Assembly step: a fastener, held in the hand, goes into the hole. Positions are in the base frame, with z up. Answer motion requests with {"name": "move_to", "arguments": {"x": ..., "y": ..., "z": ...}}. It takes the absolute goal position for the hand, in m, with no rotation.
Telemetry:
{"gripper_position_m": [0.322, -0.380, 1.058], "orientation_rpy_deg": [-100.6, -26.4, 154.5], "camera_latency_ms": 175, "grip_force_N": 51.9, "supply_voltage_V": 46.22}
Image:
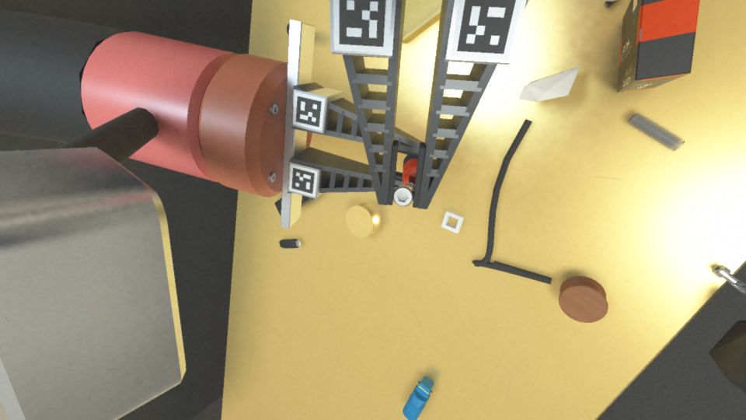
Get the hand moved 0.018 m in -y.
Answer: {"name": "move_to", "arguments": {"x": 0.322, "y": -0.398, "z": 1.058}}
